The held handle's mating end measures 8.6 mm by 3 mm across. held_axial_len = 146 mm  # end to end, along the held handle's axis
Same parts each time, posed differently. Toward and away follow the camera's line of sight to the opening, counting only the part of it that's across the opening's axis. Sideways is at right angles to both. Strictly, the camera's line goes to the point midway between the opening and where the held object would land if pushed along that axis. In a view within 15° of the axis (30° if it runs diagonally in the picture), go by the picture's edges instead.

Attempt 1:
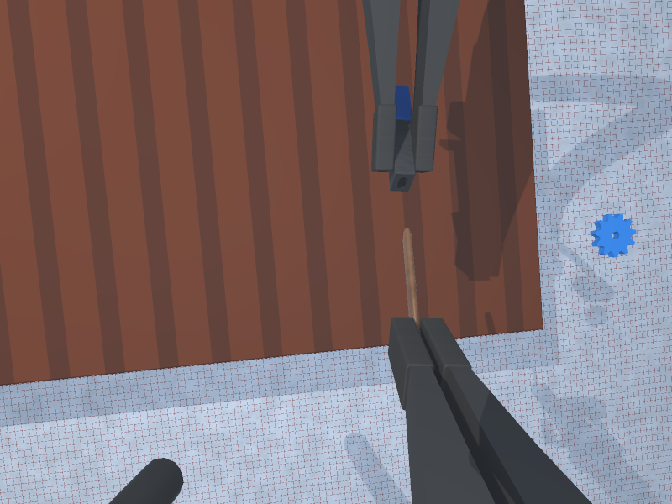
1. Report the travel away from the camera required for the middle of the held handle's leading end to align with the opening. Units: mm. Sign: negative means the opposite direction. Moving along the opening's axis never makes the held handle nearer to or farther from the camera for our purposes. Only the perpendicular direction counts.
0.0

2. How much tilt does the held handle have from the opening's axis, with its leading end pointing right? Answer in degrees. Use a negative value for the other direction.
0

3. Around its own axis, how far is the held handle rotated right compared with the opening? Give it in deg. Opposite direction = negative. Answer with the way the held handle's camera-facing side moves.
0

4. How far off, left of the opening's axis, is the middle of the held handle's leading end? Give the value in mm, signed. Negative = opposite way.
0.0
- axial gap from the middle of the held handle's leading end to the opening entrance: 28.2 mm

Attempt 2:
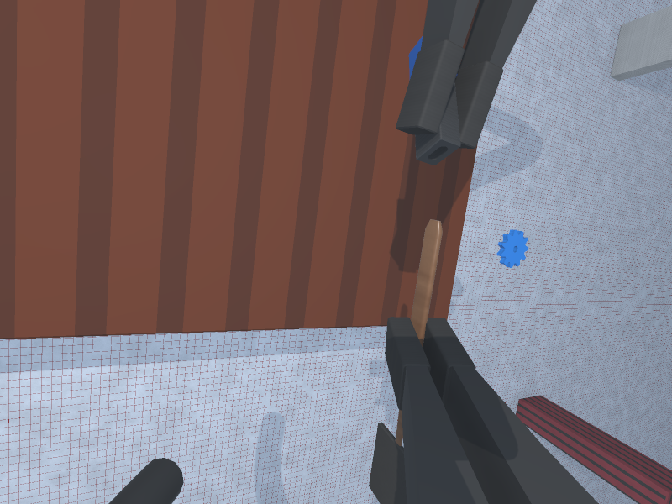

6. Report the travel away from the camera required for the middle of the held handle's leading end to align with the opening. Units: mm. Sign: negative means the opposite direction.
-2.6

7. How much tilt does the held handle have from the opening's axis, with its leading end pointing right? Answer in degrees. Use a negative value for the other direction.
13

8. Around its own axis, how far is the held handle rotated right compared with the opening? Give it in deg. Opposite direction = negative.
5

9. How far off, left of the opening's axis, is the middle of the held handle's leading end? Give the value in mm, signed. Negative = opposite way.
2.5
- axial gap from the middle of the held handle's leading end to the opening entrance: 29.6 mm

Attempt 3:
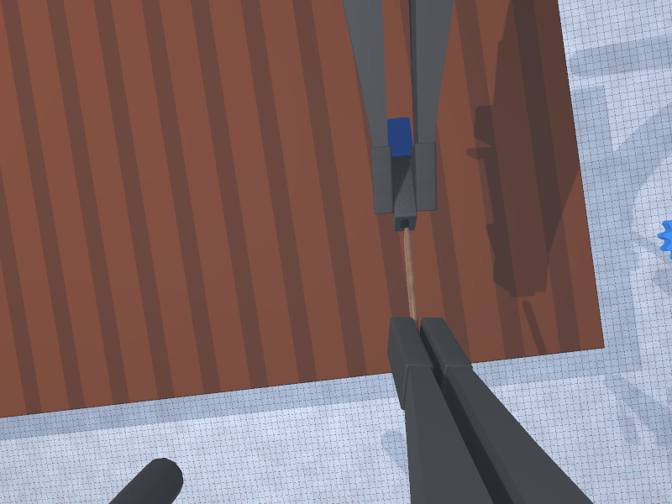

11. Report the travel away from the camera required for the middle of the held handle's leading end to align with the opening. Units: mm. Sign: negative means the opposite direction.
0.0

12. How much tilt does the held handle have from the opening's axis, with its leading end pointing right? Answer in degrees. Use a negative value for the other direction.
0

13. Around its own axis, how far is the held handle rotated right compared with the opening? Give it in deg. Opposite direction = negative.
0

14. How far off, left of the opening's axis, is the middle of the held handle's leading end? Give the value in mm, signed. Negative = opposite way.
-0.3
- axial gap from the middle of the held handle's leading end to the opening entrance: 3.3 mm

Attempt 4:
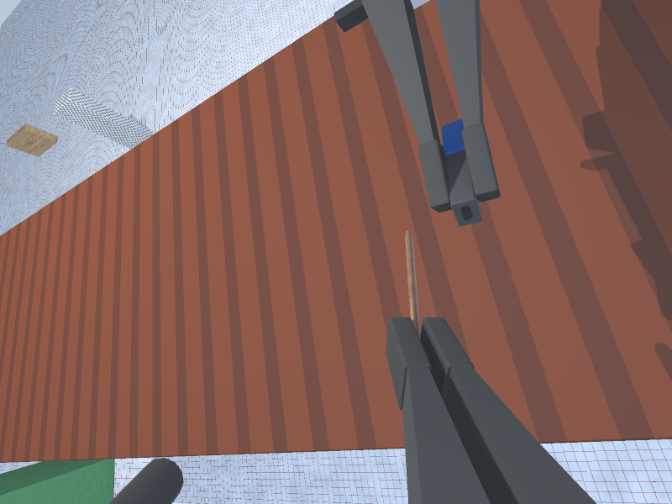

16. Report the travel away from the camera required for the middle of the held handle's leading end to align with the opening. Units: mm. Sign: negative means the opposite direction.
-8.7

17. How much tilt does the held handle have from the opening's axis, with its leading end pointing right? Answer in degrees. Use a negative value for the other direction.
-3

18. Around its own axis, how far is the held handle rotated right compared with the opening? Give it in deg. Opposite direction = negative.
9

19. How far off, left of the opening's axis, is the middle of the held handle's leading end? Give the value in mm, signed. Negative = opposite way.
27.5
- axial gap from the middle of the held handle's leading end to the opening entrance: 2.2 mm

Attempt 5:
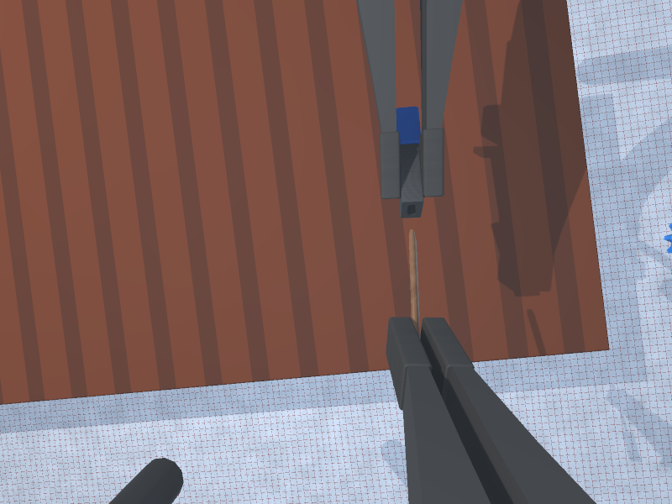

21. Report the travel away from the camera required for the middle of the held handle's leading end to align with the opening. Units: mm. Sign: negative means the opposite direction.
-3.3

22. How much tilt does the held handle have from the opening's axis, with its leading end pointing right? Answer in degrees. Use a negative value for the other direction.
2

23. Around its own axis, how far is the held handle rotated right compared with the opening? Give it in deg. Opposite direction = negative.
-11

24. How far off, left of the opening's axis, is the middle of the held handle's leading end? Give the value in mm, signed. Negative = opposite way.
0.4
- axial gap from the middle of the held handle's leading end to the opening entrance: 10.6 mm

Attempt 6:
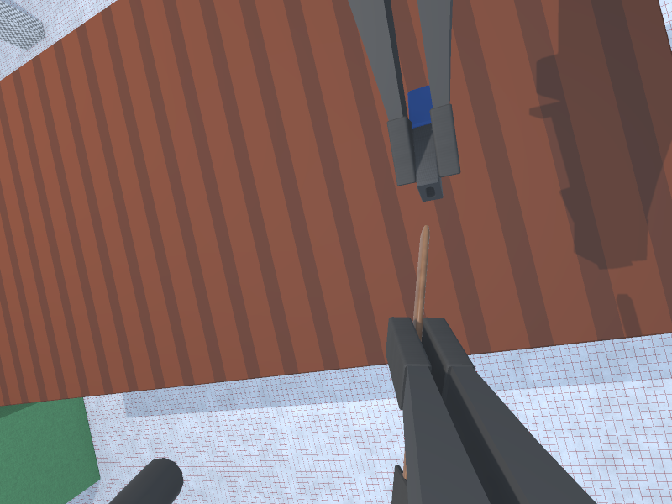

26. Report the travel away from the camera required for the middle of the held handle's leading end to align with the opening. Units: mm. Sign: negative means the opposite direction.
-0.5

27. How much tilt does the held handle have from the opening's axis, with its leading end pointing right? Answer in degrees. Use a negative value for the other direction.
8

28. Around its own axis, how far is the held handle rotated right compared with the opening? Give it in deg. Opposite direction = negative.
25

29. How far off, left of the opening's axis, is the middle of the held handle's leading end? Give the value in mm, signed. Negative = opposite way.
3.6
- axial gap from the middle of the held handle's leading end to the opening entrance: 18.8 mm

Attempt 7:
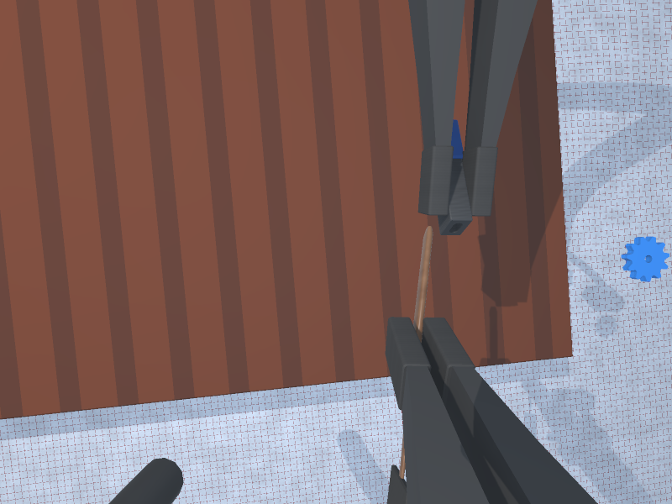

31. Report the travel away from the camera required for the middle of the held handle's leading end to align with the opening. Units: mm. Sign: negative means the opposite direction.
6.2

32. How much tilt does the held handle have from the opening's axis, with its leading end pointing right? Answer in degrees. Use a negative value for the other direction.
12

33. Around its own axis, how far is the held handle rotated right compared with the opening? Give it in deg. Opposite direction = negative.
0

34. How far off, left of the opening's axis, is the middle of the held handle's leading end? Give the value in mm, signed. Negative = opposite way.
12.4
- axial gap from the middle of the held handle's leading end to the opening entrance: 0.9 mm

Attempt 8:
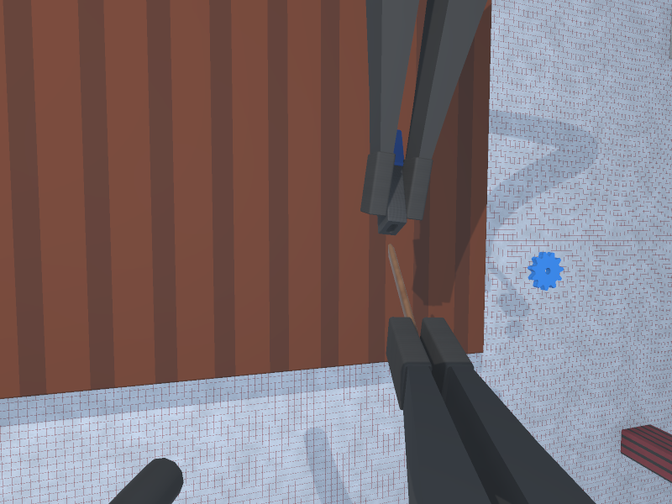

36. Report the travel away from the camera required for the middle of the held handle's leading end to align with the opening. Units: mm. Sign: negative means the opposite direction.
-4.1

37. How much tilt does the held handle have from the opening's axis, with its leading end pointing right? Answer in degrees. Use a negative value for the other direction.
-9

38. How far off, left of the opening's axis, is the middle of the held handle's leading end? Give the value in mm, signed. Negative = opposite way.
1.9
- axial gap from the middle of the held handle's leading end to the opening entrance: 9.1 mm
